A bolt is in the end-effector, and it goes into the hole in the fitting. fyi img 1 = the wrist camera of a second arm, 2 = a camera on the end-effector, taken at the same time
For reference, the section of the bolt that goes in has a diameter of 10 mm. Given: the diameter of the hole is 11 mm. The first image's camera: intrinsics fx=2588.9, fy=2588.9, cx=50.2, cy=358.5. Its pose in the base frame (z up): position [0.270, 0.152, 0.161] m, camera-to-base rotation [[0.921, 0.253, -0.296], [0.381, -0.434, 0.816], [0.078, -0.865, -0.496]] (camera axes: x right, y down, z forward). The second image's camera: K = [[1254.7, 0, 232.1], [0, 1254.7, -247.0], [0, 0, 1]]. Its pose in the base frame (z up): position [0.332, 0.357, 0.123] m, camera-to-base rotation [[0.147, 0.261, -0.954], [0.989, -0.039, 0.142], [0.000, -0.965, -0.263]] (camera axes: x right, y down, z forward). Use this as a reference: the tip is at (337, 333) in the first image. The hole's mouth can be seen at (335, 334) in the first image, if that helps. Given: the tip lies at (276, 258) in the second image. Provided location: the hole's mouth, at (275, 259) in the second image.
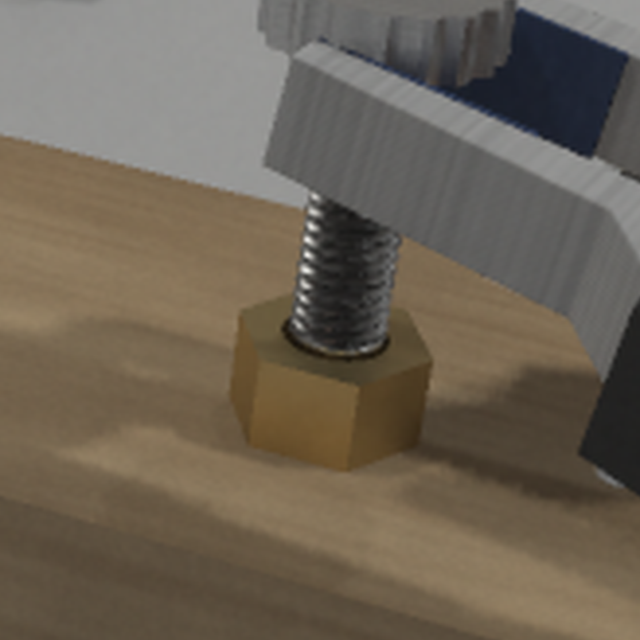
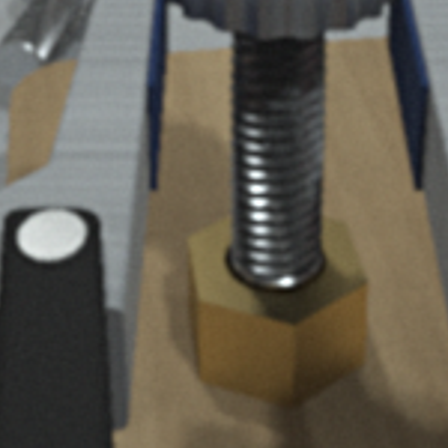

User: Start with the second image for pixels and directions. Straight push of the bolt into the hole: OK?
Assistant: Yes. It's lined up and straight, so slide it straight in.
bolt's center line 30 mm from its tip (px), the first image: (378, 60)
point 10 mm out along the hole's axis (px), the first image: (348, 247)
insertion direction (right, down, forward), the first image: [-0.08, 0.86, 0.50]
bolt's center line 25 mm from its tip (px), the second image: (278, 47)
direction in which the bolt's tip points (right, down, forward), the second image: [0.00, 0.96, 0.26]
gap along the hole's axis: 0.2 mm
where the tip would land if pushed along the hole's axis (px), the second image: (276, 259)
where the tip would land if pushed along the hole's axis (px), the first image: (336, 334)
